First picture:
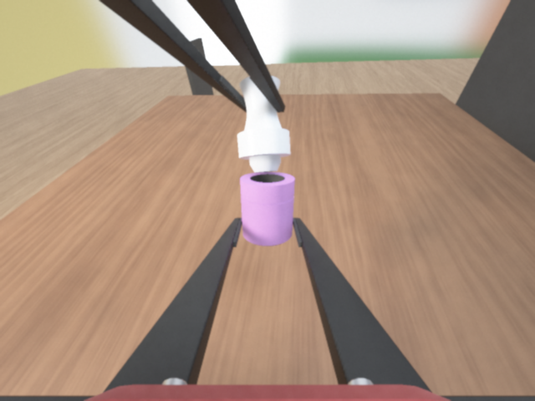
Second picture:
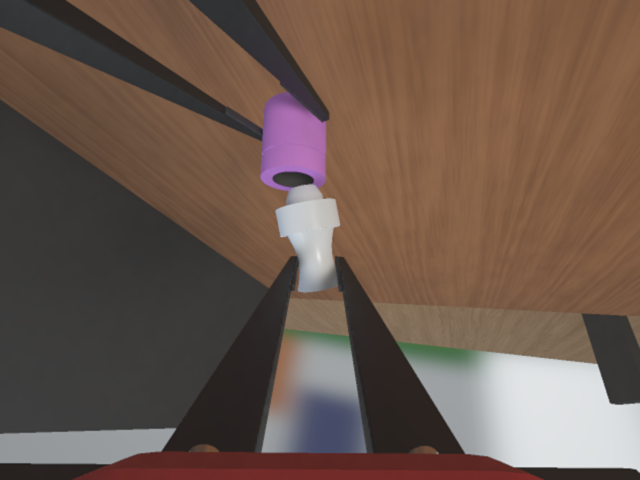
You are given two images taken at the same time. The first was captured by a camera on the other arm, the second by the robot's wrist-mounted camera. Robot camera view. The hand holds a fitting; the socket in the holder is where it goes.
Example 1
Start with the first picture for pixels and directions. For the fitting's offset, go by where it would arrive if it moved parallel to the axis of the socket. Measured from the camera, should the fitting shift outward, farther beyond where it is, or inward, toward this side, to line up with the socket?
Inward

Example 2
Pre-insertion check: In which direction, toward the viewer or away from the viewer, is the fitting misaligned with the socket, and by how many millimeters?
Away from the viewer, 7.4 mm

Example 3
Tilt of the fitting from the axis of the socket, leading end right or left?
right

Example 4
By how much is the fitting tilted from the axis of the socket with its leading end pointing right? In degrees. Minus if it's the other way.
4

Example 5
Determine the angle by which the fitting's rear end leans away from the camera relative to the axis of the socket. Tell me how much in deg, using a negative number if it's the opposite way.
15

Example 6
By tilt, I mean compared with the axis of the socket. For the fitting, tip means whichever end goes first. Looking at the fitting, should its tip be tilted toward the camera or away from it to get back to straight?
away
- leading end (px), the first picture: (265, 171)
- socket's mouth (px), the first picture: (267, 178)
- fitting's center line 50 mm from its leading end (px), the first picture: (260, 100)
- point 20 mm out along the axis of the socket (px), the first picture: (267, 148)
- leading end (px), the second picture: (302, 188)
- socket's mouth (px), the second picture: (293, 180)
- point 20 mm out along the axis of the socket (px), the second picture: (292, 213)
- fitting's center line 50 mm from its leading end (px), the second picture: (317, 269)
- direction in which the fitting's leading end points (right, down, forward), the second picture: [-0.19, -0.98, -0.01]
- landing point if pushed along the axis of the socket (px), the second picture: (302, 183)
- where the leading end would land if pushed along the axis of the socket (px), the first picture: (265, 175)
